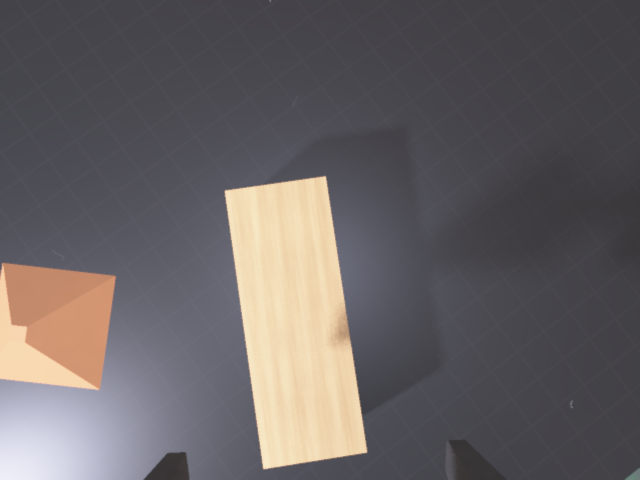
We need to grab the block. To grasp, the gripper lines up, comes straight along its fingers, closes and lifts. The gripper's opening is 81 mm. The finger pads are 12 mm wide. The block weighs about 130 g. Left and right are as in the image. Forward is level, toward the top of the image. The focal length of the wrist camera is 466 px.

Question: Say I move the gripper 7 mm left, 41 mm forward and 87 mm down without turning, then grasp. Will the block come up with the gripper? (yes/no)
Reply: yes
